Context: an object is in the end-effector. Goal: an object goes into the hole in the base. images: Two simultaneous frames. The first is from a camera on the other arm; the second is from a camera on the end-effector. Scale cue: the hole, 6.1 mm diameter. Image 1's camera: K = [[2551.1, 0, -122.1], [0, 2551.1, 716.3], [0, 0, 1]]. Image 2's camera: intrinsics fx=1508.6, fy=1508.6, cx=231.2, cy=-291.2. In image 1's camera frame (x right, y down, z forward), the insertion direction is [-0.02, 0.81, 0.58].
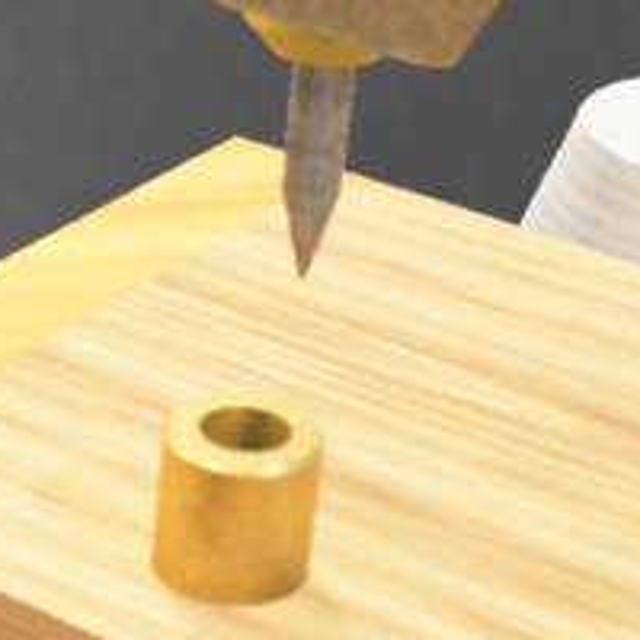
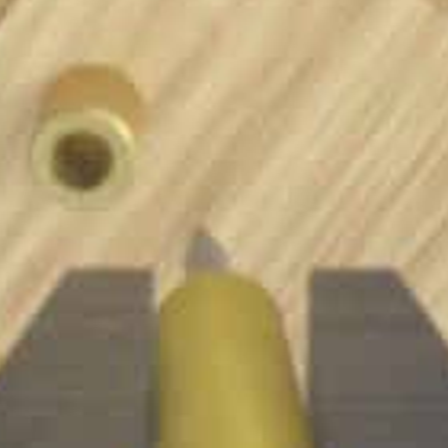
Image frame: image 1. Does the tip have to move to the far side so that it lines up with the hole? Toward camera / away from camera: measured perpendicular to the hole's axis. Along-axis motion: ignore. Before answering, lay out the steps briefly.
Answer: Image 1: tip at [301, 276], hole at [245, 429]
Image 2: tip at [199, 226], hole at [81, 161]
Let g be the gap along the axis, d the offset away from image 1's camera, and s the offset to the right in image 1
s ≈ 2.4 mm
In image 1 it looks 10.2 mm out along the axis: 0.88 g + 0.48 d = 10.2
In image 2 it looks 11.6 mm across the axis (right is positive): 0.99 d + 0.16 s = 11.6
Solving: g = 5.4 mm, d = 11.3 mm
So: No
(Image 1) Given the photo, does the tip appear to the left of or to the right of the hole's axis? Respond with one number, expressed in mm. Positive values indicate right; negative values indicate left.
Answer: 2.4
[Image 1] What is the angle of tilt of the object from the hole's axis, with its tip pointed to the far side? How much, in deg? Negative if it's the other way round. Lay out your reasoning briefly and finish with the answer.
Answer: Tip at [301, 276]
10 mm back along its center line: [318, 126]
If it were straight, that would be at [320, 132]
The difference has a component of 7.2 px to the far side
At about 6.13 px/mm, that's 7.2 / 6.13 = 1.2 mm
Its tail end leans asin(1.2 / 10) = 7° that way, so its tip points to the near side
So: -7
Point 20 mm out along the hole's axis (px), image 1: [280, 130]
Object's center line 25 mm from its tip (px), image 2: [227, 399]
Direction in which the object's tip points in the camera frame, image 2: [-0.10, -0.16, 0.98]
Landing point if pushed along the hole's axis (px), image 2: [202, 196]
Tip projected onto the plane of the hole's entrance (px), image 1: [292, 351]
